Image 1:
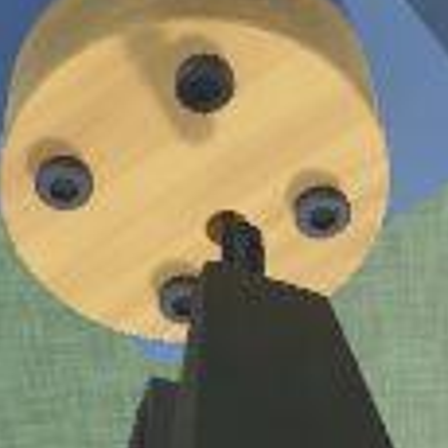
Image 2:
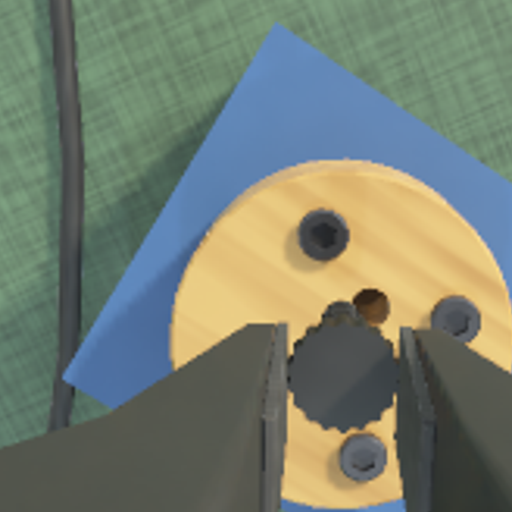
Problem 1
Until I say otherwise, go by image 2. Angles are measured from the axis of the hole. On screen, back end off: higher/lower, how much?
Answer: Lower, 2°
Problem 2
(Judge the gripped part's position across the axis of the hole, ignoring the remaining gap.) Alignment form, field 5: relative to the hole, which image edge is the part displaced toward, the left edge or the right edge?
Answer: Left edge
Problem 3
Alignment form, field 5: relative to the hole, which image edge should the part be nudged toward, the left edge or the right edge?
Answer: Right edge
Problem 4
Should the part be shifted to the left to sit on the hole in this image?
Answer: No
